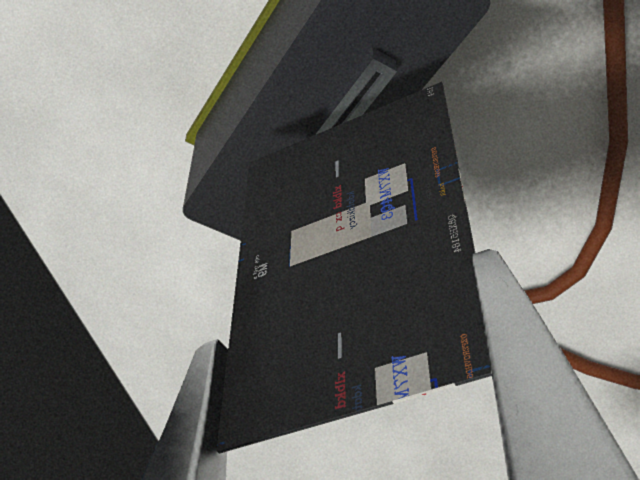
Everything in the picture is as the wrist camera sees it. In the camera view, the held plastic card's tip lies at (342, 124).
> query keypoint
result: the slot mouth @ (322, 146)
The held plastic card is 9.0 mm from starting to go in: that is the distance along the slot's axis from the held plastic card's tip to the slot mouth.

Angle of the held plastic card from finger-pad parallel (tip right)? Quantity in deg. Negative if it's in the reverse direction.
-0.6
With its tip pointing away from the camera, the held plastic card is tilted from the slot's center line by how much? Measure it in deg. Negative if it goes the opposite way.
1.2
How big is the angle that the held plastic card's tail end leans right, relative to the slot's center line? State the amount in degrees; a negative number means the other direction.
-0.2
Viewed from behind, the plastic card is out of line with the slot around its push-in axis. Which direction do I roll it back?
Counterclockwise
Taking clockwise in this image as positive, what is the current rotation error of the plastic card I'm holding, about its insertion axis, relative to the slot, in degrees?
+30.9°
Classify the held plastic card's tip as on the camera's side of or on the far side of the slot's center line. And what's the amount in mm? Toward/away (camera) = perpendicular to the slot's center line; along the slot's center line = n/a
camera's side, 13.9 mm
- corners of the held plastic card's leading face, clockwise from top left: (253, 160), (436, 83), (437, 86), (255, 162)
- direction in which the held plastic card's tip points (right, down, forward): [0.01, -0.69, 0.72]
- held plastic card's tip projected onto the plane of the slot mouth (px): (341, 103)
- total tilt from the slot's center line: 1.2 degrees
